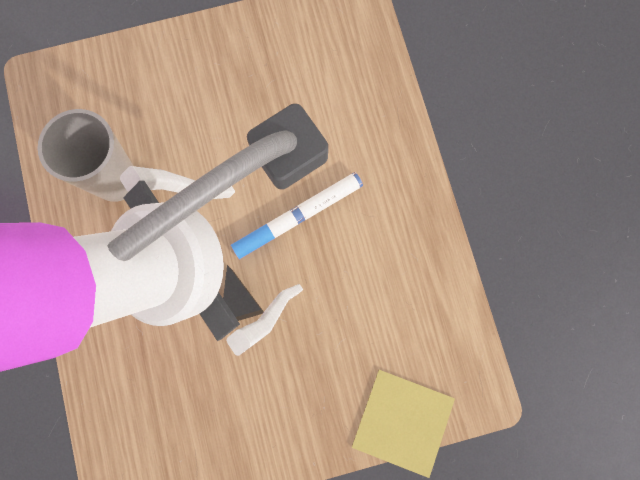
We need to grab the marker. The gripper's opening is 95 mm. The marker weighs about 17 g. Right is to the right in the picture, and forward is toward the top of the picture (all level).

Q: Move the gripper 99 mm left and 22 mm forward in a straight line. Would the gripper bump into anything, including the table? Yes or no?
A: Yes
